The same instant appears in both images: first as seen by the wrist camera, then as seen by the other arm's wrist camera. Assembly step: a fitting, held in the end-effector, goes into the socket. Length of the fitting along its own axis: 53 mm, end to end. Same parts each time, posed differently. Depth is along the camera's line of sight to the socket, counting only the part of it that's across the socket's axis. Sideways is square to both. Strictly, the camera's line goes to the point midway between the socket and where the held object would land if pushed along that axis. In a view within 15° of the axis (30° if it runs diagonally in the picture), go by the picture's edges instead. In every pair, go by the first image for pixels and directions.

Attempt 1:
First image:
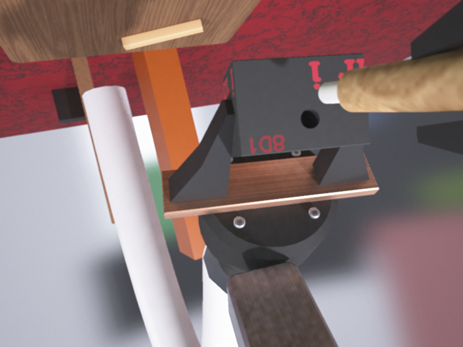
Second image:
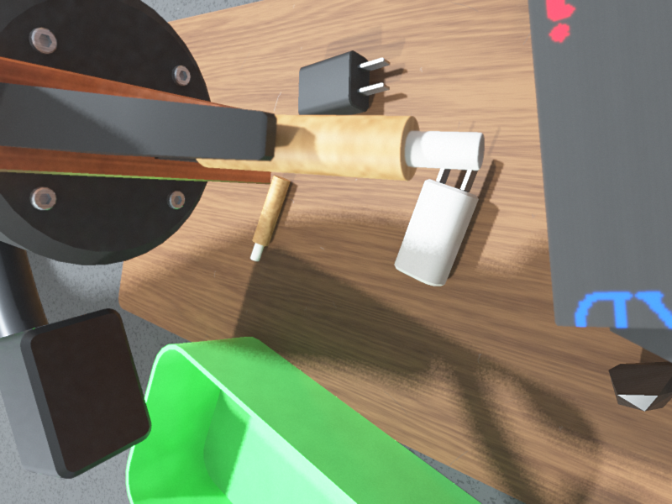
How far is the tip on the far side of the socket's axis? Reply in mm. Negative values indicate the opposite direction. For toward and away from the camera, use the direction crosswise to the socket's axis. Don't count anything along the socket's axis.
2.3
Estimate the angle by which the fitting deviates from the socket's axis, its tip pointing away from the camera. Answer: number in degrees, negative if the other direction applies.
-8.4
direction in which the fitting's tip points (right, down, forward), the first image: [-0.35, -0.16, 0.92]

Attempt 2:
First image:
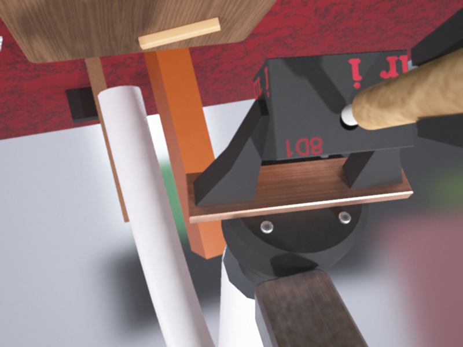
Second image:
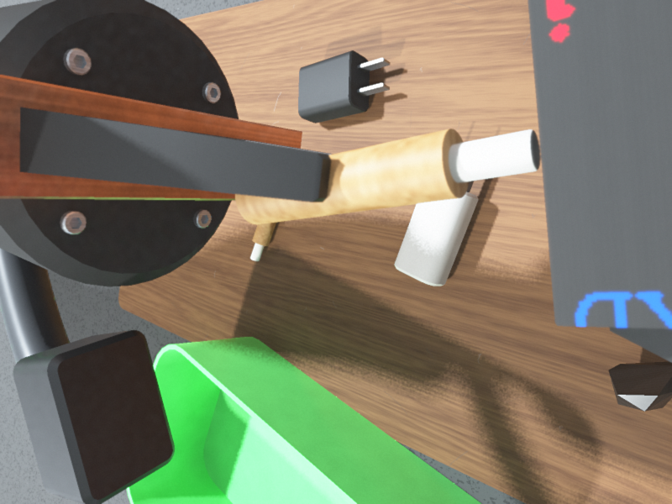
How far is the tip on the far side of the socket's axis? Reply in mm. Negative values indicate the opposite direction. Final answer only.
-0.8
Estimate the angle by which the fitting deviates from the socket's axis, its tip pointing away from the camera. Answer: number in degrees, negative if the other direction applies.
0.0
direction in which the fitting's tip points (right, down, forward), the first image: [-0.12, -0.03, 0.99]

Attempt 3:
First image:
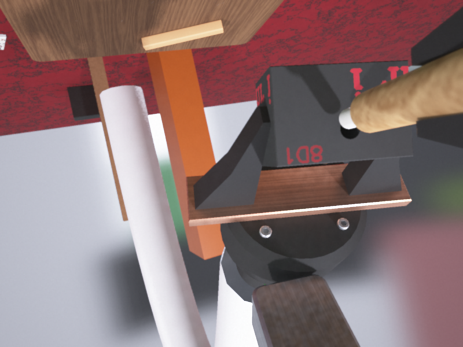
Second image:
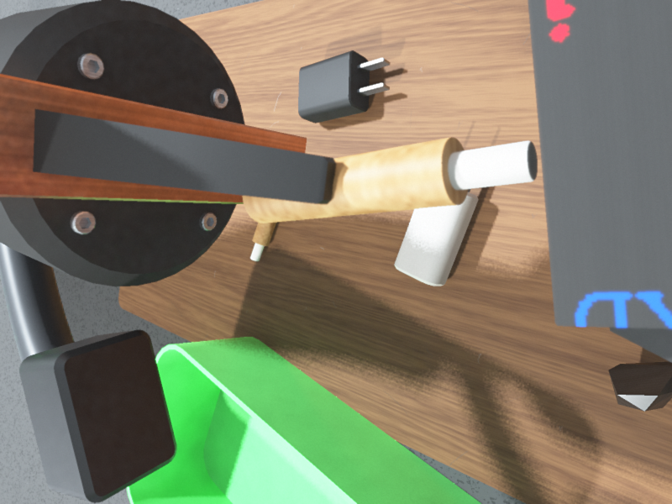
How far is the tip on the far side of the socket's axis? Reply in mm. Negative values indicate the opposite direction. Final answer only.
-1.8
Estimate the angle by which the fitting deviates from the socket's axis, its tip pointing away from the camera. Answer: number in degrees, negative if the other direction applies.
-1.8
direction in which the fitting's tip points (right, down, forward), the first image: [-0.14, 0.00, 0.99]

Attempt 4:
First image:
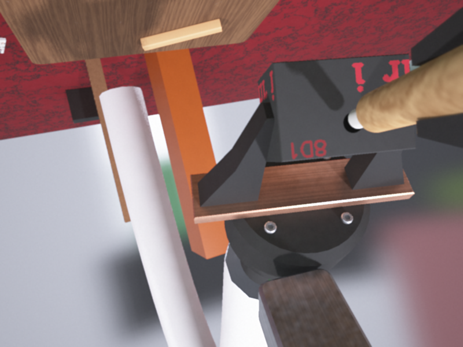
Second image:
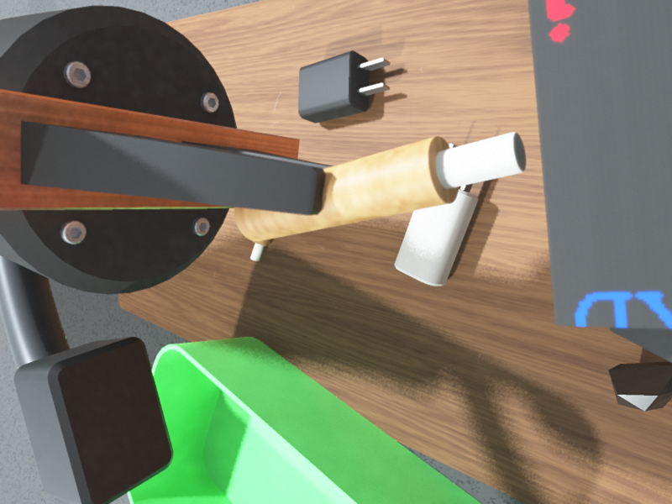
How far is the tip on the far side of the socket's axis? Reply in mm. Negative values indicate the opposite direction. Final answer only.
-0.9
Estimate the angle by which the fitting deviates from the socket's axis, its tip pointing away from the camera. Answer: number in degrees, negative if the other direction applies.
3.3
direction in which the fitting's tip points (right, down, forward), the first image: [-0.05, -0.01, 1.00]

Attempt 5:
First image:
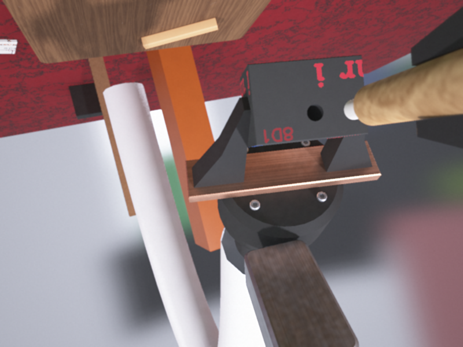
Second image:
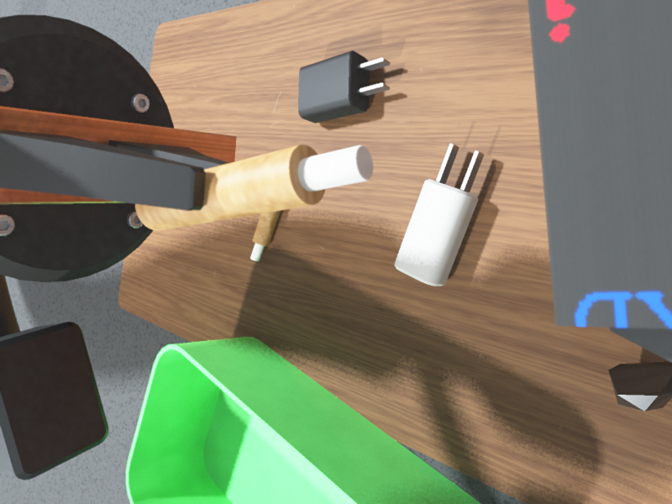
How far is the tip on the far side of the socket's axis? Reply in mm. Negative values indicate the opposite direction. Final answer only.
0.4
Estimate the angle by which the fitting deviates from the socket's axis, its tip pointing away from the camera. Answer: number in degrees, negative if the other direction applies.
1.3
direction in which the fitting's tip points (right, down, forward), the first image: [-0.09, -0.07, 0.99]
